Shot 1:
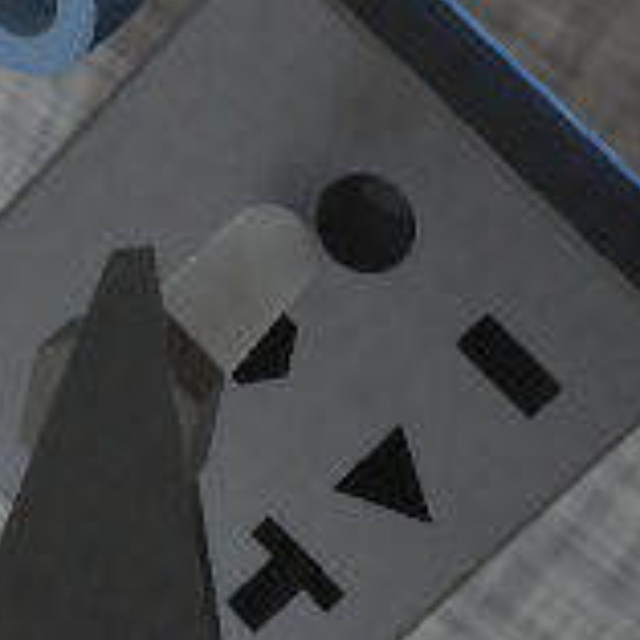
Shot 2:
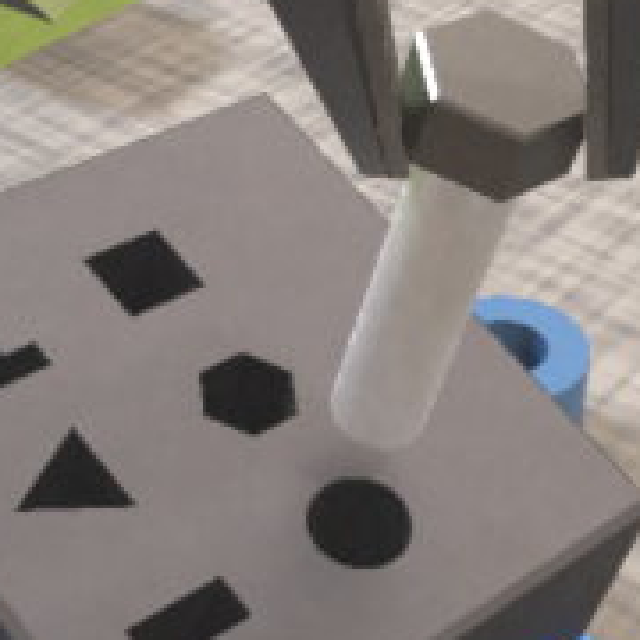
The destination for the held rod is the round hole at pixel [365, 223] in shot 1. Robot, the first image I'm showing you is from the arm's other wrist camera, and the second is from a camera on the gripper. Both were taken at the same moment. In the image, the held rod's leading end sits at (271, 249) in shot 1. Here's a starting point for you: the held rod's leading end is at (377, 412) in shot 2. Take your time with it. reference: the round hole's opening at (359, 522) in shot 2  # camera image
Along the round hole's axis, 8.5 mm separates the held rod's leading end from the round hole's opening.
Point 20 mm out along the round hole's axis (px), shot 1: (328, 282)
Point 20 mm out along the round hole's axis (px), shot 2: (394, 420)
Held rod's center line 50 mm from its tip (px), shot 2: (497, 93)
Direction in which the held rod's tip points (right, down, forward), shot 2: [-0.33, 0.65, 0.68]
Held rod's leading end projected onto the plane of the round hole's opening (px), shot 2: (363, 455)
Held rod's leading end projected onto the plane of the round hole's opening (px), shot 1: (289, 226)

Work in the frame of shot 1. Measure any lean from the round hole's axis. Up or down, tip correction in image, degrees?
Up 1.8°

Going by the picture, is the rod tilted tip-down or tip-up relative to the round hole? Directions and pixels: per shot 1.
tip-down

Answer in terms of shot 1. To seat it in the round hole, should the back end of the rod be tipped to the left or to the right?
right

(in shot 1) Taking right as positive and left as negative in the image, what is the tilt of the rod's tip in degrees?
2.1°

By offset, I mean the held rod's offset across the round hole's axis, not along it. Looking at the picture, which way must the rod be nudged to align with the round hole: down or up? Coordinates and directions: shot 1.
Up

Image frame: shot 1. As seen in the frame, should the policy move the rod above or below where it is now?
Above
